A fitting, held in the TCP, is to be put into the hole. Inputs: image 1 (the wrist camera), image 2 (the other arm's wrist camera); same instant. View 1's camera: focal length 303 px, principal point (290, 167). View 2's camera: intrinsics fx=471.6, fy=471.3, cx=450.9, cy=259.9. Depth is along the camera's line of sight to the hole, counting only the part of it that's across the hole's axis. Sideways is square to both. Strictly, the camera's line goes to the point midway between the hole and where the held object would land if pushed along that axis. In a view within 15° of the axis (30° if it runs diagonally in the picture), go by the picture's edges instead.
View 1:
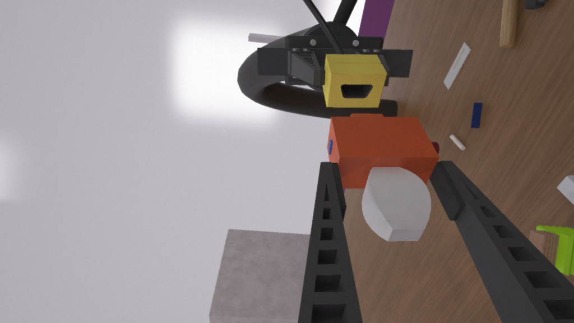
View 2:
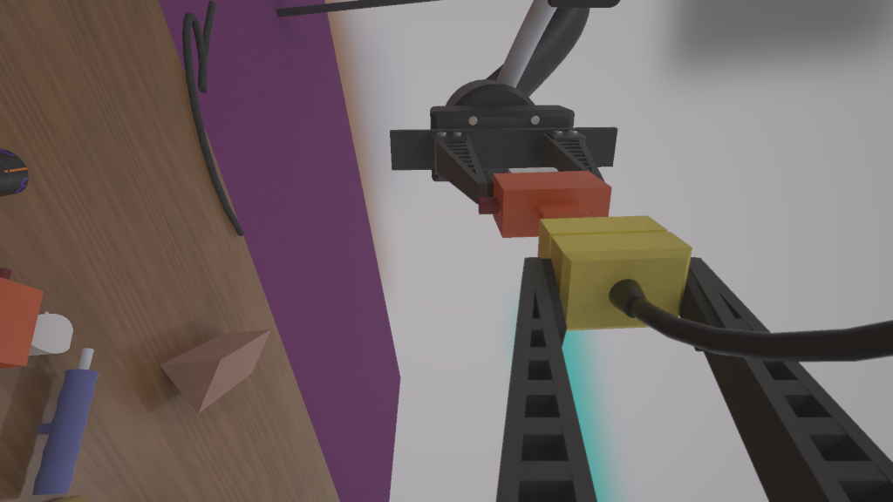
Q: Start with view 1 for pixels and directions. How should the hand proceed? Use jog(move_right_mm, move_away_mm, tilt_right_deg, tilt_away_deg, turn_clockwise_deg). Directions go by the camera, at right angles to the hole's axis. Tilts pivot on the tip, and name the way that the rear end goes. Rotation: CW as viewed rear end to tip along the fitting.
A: jog(0.1, -0.1, 0, 0, 0)
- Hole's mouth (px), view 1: (355, 91)
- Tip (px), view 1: (365, 119)
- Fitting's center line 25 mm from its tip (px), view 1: (378, 155)
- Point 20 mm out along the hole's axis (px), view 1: (363, 113)
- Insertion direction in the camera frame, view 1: [-0.02, -0.69, 0.72]
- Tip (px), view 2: (564, 222)
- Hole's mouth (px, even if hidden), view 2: (589, 251)
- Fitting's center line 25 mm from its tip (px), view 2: (545, 200)
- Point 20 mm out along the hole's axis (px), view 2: (568, 226)
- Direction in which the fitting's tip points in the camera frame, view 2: [0.05, 0.39, -0.92]
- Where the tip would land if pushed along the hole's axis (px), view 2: (589, 252)
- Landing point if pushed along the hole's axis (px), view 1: (355, 91)
